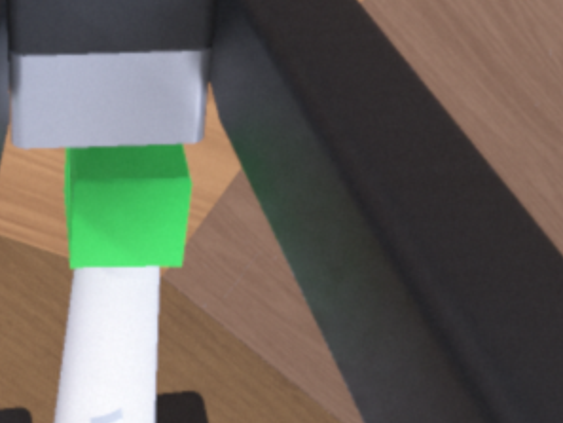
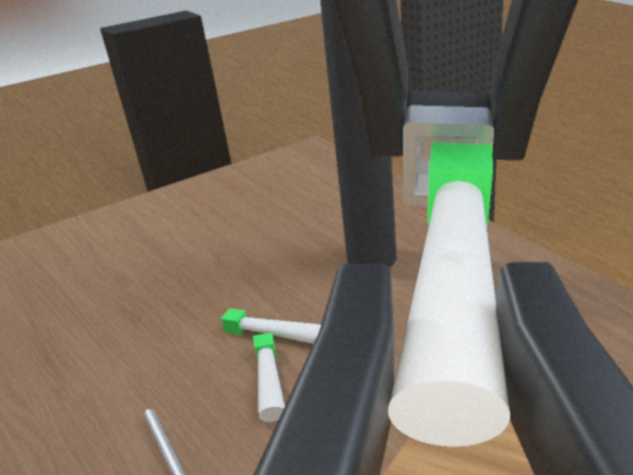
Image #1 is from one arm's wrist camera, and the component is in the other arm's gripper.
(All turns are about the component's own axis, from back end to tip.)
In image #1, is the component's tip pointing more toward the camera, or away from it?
Toward

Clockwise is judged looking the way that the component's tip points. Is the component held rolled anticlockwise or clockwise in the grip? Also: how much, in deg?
0 degrees

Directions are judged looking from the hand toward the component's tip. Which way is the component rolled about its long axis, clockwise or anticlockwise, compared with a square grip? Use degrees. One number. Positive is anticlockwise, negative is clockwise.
0

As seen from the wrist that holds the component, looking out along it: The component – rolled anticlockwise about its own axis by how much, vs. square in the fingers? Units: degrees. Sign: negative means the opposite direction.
0
